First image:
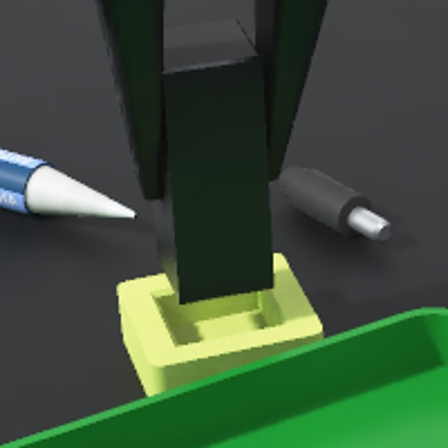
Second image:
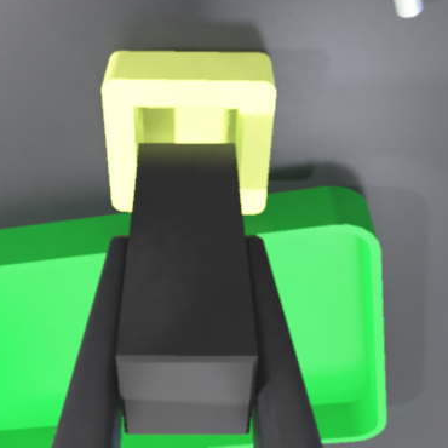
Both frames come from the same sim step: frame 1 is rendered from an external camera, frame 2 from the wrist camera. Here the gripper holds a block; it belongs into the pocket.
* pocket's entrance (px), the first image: (218, 307)
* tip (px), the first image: (215, 275)
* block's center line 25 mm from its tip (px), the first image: (209, 171)
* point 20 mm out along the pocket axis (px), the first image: (210, 226)
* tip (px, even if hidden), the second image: (186, 178)
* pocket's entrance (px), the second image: (188, 151)
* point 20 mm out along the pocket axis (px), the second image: (185, 208)
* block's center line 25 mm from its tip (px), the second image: (186, 261)
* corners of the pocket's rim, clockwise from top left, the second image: (137, 109), (239, 111), (235, 190), (141, 188)
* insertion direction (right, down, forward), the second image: [0.04, -0.60, 0.80]
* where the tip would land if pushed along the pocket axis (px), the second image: (188, 155)
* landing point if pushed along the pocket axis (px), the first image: (219, 310)
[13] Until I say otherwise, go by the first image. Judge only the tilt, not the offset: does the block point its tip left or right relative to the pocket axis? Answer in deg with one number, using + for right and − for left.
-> -2
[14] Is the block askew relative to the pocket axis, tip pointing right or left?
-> left
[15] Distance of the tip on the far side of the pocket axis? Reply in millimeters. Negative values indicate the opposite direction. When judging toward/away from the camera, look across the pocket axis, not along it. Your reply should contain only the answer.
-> -1
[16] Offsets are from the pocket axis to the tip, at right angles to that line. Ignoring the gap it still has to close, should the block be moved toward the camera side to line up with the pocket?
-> No
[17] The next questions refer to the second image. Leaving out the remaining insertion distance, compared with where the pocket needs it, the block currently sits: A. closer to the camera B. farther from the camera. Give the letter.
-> B
